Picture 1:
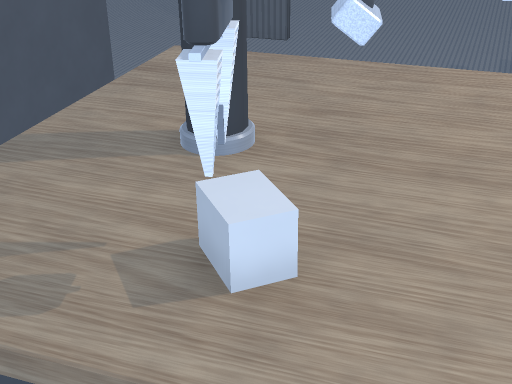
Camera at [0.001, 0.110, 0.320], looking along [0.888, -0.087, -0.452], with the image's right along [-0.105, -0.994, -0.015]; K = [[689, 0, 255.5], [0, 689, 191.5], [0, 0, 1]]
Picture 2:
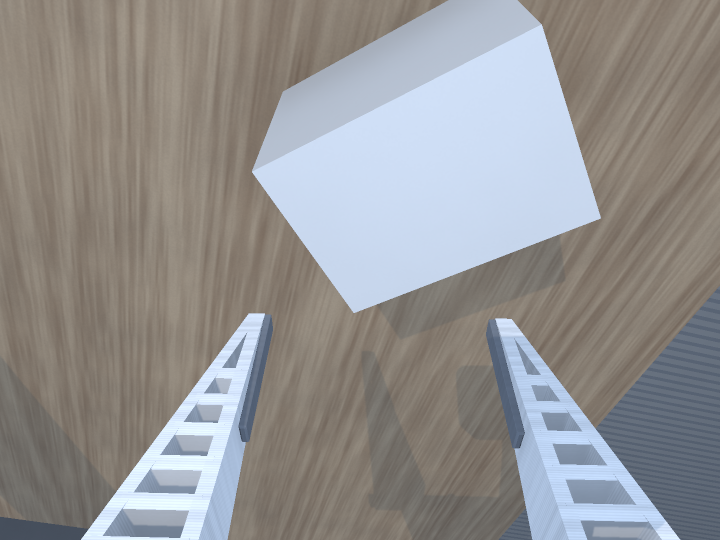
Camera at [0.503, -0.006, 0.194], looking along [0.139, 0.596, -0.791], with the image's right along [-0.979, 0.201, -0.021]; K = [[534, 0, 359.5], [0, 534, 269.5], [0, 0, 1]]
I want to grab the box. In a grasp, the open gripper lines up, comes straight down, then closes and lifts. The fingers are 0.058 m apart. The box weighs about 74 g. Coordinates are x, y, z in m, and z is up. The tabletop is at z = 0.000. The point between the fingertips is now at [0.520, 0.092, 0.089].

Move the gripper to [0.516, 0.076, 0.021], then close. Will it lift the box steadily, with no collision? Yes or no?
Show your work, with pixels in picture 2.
Open fingertips: [296, 152] and [461, 155]
Their height above the table: 0.021 m
Way in: a finger hits the box at [486, 212].
Answer: No

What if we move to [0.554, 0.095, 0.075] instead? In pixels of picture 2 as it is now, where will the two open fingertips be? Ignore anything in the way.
[172, 310] and [364, 314]

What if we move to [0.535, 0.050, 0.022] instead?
[219, 94] and [395, 97]
